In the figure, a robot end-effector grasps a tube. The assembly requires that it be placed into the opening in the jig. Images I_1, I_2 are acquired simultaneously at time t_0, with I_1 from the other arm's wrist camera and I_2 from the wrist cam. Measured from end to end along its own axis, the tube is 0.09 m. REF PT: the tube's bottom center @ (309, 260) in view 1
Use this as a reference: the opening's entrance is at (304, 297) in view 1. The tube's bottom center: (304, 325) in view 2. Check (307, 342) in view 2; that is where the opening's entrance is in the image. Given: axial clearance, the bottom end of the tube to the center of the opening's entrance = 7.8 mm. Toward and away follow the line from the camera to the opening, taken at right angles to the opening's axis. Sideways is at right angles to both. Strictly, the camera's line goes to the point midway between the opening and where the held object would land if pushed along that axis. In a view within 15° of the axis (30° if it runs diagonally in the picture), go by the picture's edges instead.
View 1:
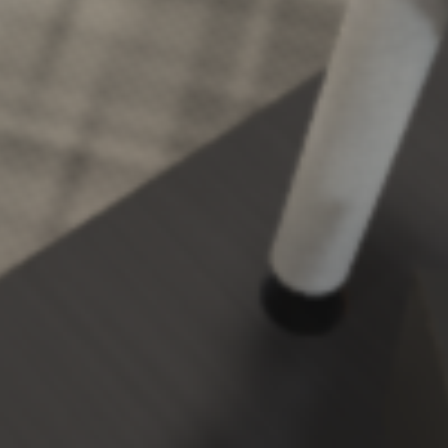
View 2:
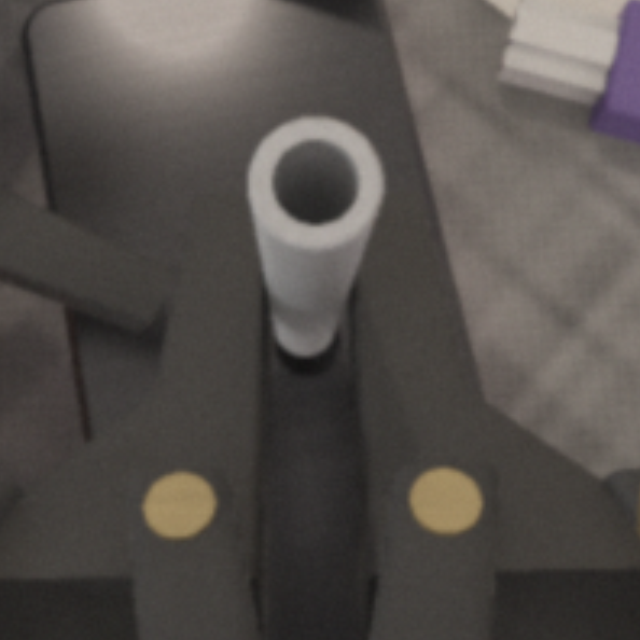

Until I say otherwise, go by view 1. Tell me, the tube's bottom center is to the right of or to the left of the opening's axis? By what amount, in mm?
Left, 1 mm
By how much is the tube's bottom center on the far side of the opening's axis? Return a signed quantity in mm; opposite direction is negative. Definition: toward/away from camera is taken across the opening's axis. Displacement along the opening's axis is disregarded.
-1
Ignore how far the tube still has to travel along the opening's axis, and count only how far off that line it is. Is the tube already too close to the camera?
Yes
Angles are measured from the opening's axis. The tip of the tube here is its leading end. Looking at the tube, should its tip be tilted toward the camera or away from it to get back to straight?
away
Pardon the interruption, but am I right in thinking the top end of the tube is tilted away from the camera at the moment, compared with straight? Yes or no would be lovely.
Yes
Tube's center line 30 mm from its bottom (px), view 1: (387, 39)
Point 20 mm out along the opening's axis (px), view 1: (340, 178)
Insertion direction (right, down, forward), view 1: [-0.01, 0.57, 0.82]
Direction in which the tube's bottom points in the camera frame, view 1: [-0.05, 0.60, 0.80]
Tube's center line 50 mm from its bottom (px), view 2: (308, 274)
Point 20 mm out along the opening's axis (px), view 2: (306, 320)
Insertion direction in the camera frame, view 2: [0.01, 0.30, 0.95]
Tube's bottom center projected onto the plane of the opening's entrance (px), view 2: (305, 334)
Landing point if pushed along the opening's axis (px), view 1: (296, 303)
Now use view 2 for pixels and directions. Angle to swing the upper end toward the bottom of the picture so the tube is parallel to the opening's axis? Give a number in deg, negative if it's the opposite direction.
-3
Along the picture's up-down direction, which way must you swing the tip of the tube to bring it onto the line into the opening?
Downward
